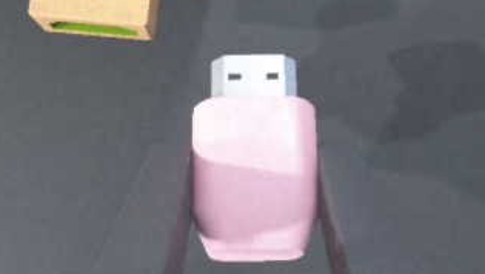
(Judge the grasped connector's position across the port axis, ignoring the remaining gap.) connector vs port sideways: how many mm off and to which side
27.3 mm, right
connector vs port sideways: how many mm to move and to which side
27.3 mm, left
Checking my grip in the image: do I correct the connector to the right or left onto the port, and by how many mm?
Left, 27.3 mm
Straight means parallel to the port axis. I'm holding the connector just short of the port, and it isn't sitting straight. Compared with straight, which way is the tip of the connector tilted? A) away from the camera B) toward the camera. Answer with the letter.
A
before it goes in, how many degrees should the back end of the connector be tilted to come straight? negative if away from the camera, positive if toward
-17°
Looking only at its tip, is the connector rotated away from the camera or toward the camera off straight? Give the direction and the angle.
Away from the camera, 17°
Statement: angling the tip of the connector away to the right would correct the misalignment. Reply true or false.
true
